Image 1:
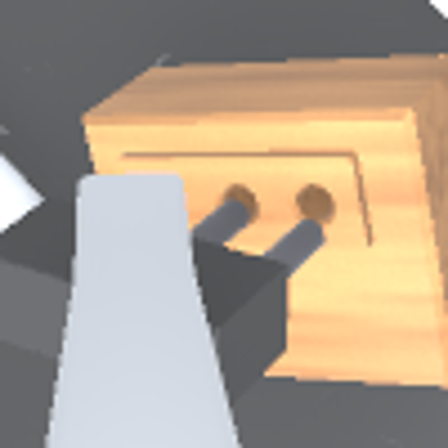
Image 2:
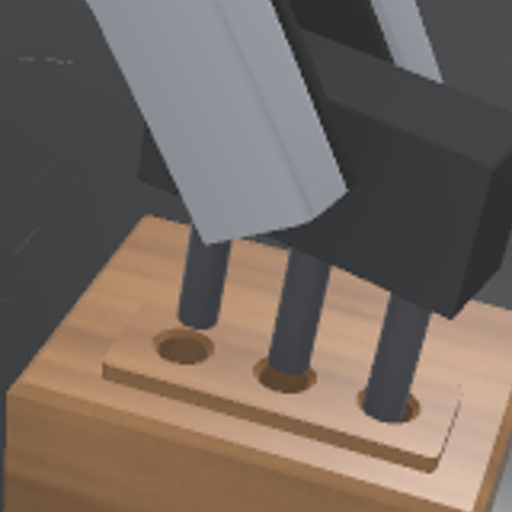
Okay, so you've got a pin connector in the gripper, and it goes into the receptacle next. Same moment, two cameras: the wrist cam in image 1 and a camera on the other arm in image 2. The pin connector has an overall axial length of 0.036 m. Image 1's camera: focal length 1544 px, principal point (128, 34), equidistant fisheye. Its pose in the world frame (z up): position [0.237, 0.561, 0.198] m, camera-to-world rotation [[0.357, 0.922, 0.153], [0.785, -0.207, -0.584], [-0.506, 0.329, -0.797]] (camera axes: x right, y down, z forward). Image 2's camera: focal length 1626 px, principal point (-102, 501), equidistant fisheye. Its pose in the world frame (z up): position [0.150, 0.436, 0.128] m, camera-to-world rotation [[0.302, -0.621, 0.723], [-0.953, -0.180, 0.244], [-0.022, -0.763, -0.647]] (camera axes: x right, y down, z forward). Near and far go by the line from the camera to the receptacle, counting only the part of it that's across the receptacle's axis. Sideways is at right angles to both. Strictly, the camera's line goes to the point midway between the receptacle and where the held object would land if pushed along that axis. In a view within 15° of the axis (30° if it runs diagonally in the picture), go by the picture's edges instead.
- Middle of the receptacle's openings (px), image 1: (237, 204)
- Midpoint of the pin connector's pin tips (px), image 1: (235, 214)
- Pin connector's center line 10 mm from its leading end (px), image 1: (198, 244)
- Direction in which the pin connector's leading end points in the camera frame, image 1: [0.56, -0.33, 0.76]
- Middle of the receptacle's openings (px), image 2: (284, 374)
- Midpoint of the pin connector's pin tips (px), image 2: (288, 361)
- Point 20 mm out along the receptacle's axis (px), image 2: (306, 217)
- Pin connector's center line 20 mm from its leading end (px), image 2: (321, 208)
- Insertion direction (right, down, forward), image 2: [0.02, 0.76, 0.65]
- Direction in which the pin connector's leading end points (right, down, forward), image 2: [-0.03, 0.74, 0.67]
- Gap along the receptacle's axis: 1 mm
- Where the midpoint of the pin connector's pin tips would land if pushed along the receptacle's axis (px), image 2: (287, 369)
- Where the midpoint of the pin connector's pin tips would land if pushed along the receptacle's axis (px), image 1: (238, 211)
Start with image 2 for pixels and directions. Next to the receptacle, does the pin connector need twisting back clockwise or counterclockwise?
counterclockwise
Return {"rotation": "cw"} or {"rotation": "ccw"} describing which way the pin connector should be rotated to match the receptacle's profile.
{"rotation": "ccw"}
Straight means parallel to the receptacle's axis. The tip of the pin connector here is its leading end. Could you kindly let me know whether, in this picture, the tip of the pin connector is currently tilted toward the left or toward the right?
The tip is tilted toward the left.
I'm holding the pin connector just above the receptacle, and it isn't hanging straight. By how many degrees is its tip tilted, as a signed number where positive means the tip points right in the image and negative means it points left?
-3°
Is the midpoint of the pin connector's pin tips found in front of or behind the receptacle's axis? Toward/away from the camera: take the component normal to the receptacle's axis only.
Behind
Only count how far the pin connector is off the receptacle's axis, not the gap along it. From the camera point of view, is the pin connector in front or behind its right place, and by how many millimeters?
Behind, 1 mm
